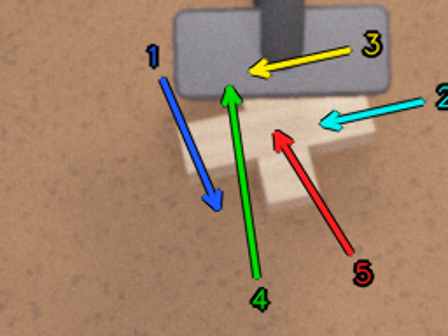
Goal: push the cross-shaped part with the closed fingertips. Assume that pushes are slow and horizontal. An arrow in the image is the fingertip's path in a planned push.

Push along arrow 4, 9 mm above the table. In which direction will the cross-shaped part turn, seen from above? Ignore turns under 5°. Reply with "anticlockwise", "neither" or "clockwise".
clockwise
